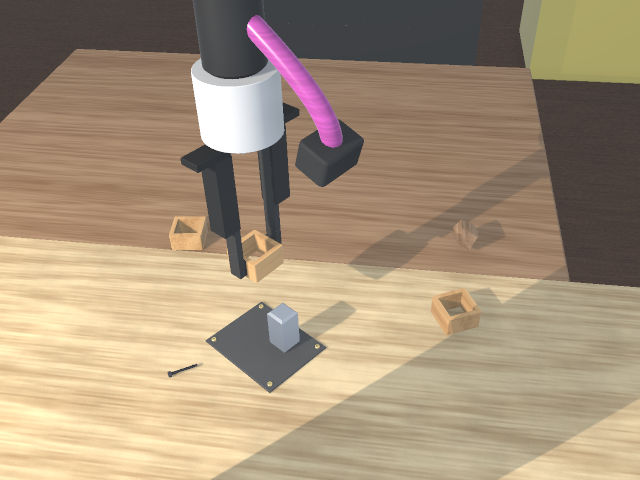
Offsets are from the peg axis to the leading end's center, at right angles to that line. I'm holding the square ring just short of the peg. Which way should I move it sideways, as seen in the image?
Right.

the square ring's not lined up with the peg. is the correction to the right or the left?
to the right

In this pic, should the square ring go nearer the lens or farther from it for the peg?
Nearer

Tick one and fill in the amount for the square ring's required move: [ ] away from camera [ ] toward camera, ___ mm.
Toward camera, 22 mm
